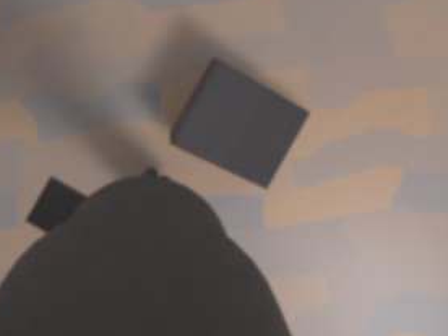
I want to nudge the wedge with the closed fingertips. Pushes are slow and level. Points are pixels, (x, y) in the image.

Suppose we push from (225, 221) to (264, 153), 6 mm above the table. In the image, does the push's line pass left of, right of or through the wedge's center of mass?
Right of it

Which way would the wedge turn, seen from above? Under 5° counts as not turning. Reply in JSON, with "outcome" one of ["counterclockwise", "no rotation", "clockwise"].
{"outcome": "counterclockwise"}
